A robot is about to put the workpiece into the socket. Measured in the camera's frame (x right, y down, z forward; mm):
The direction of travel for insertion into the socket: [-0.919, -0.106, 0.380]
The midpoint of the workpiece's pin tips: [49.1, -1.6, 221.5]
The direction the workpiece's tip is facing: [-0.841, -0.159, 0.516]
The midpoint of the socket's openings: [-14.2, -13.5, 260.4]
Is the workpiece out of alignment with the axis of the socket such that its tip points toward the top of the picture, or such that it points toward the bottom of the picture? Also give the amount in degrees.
3 deg up

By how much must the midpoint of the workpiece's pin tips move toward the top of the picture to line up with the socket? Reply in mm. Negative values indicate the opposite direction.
4.0

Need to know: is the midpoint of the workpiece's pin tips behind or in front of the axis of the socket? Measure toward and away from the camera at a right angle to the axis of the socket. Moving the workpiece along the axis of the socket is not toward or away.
In front

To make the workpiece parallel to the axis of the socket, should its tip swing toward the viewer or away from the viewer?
Toward
